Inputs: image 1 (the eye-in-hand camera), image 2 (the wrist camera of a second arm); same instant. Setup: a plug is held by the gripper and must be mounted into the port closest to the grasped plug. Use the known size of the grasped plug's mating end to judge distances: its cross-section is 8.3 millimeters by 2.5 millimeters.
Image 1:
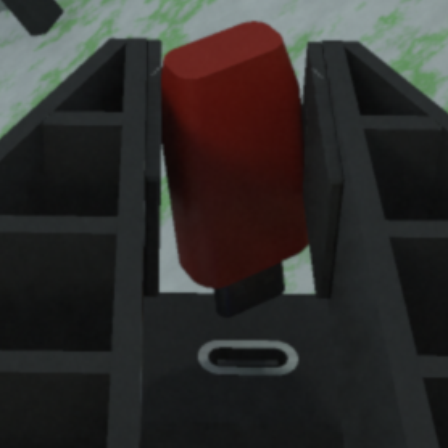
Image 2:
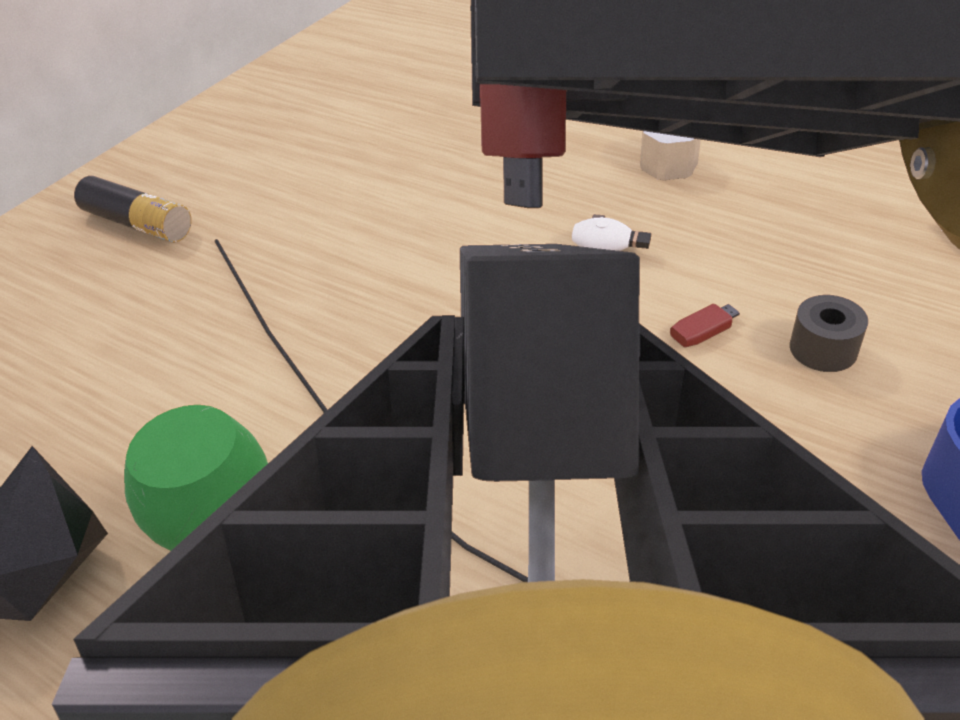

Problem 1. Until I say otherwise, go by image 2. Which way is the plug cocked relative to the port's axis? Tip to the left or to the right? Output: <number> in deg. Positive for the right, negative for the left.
-0.2

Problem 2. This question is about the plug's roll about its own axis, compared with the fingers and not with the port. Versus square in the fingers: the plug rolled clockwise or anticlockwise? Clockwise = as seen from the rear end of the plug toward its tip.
Anticlockwise

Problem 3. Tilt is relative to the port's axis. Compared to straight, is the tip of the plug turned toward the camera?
No

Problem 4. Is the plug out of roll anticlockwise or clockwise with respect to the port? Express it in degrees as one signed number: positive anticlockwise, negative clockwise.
27.2

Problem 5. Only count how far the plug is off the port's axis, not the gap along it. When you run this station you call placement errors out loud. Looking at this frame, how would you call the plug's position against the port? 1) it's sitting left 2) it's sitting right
1

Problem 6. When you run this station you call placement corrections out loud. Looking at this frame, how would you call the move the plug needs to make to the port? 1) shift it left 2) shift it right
2

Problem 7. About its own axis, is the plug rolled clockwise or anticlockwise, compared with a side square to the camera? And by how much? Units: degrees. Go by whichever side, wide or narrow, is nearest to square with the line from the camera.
32.1° anticlockwise
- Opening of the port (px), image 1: [247, 357]
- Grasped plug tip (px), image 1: [251, 300]
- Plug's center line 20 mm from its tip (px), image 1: [234, 155]
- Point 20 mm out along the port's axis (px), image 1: [257, 218]
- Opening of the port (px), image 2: [539, 250]
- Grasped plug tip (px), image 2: [522, 206]
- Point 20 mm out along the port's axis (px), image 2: [538, 106]
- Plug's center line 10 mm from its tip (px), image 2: [522, 133]
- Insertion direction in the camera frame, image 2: [0.02, 0.99, 0.15]
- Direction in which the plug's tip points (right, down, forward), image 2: [0.02, 0.96, 0.28]
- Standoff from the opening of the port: 6.3 mm
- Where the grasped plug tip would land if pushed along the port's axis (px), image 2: [523, 250]
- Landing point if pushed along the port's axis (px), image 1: [248, 342]
